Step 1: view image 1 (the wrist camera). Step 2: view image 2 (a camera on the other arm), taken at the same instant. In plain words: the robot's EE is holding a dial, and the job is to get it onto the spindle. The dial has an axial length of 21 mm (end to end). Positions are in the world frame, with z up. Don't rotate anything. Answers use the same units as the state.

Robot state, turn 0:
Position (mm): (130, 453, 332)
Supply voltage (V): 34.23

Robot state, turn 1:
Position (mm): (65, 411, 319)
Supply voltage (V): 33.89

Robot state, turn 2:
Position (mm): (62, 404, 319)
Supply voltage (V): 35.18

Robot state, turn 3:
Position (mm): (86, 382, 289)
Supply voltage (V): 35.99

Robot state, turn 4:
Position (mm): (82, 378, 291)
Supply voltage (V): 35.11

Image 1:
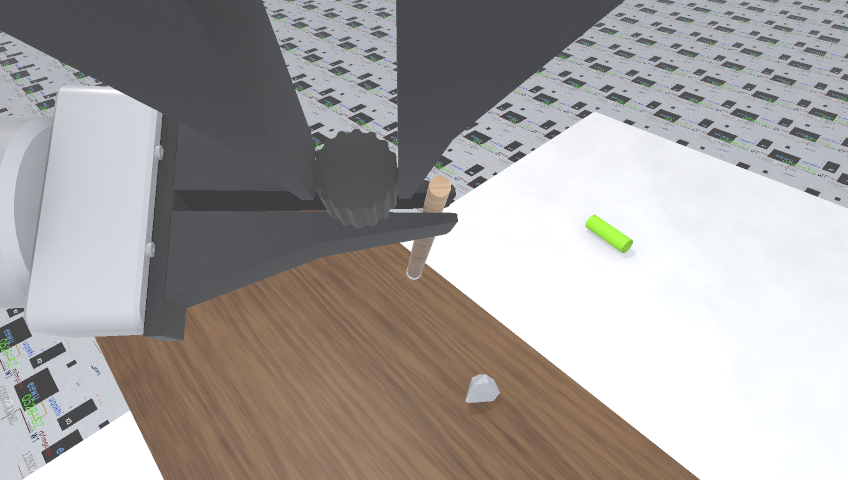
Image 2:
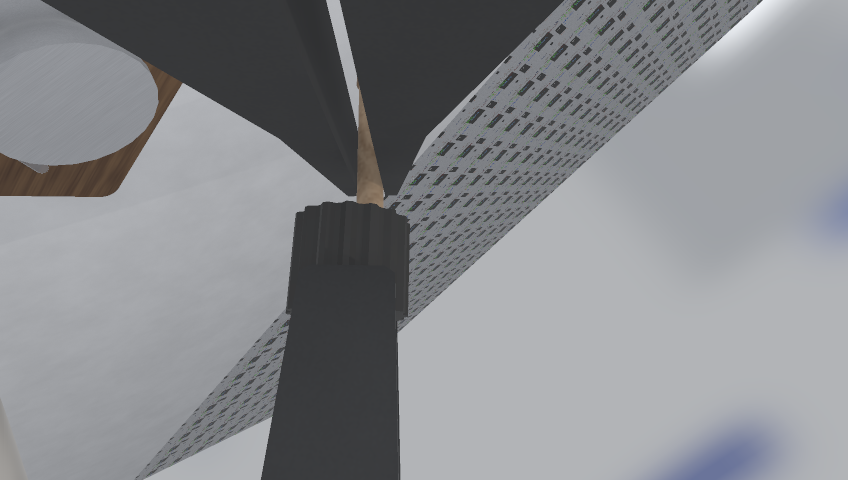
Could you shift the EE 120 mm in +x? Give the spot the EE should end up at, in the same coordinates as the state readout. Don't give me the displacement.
(202, 378, 291)
